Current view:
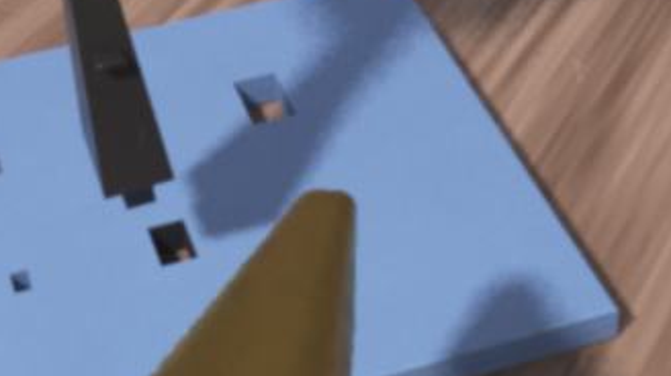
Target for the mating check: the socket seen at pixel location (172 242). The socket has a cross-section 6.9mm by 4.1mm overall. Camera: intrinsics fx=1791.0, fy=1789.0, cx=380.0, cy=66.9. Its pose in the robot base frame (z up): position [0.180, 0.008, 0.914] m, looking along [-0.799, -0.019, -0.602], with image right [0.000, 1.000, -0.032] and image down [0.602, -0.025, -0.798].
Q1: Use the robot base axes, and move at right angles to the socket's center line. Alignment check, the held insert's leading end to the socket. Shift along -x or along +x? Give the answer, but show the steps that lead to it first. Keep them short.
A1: Move right ≈ 3.2 mm, along [-0.19, 0.98, 0.00]
Move to the far side ≈ 5.8 mm, along [-0.98, -0.19, 0.00]
x: 3.2 × -0.19 + 5.8 × -0.98 = -6.3 mm
Final answer: -x
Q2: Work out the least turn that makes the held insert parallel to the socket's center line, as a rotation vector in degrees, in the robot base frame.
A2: [-4, 1, 0]
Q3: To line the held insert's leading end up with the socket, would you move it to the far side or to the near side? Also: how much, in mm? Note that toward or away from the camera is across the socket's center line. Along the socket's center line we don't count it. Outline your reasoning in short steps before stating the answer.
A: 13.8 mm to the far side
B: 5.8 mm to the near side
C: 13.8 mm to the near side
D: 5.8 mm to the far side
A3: Bottom at [135, 190], socket at [172, 242]
Gap along the axis ≈ 13.8 mm
Pushed straight in, it lands at [149, 280]
Its miss has a component of 33.9 px to the near side
Scale that way ≈ 5.8 px/mm
Offset = 33.9 / 5.8 = 5.8 mm
Final answer: D
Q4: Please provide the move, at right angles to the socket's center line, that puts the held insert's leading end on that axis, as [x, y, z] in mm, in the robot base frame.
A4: [-6.4, 2.1, 0.0]
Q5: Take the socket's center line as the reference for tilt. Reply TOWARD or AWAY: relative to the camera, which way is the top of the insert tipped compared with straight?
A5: AWAY
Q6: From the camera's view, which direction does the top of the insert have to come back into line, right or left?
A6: Right
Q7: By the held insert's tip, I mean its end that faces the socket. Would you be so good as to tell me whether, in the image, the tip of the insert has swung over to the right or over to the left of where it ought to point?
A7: It has swung 4° over to the right.
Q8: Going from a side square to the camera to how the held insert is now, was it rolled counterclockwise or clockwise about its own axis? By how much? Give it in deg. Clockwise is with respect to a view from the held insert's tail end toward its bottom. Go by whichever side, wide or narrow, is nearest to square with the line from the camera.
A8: counterclockwise, 4°
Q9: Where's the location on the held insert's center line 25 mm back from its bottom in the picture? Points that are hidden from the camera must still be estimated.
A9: [92, 4]
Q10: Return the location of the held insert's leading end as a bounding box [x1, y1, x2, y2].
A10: [115, 170, 156, 210]
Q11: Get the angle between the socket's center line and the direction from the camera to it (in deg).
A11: 48°
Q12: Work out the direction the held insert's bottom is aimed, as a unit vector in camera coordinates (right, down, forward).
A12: [0.10, 0.81, 0.58]
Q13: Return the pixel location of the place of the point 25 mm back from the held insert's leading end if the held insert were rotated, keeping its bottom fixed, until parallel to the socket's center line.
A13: [108, 5]
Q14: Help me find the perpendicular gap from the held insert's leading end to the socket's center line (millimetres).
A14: 6.7 mm
